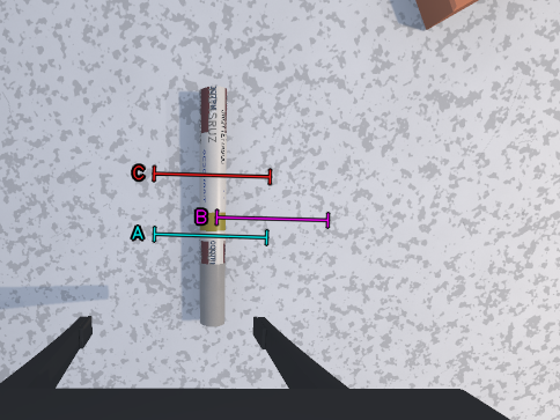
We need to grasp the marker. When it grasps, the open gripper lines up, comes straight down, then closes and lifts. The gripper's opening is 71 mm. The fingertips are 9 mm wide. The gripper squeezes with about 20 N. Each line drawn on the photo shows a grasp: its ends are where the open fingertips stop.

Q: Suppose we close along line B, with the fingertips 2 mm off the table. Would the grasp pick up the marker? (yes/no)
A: no
